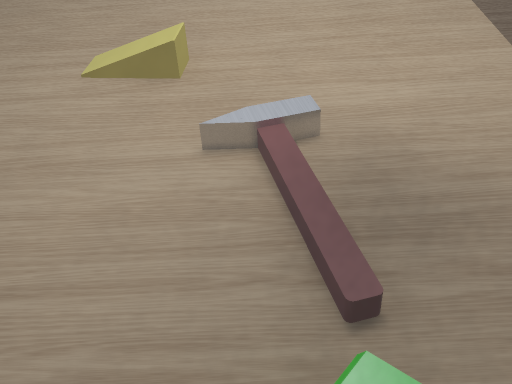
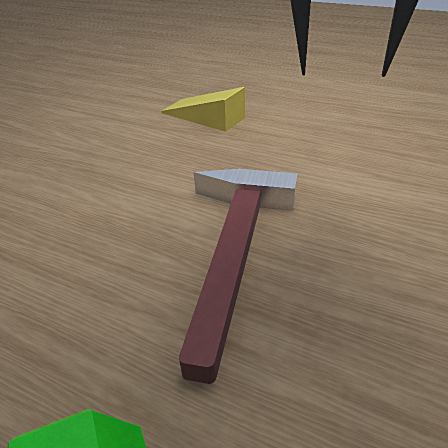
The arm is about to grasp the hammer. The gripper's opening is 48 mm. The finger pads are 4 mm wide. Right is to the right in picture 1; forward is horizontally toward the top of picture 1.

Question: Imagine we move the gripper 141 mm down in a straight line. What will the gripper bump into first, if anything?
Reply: The table
